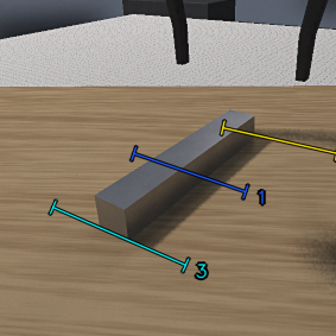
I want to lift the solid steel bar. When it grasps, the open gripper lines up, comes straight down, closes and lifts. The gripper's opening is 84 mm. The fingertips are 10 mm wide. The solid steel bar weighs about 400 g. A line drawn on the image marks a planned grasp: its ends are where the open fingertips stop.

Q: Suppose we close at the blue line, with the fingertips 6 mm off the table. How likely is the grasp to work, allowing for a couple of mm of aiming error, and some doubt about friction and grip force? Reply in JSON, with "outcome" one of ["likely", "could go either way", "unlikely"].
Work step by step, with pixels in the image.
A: Open fingertips: [133, 153] and [245, 191]
Way in: clear.
The fingers overlap it by 13 mm from their tips.
Width at the pads: 20 mm
Once gripped, the pads press on it head-on.
Weight: about 400 g
Center of mass: [190, 161], 7 mm horizontally from the middle of where it's gripped
The pads can hold that.
Answer: {"outcome": "likely"}
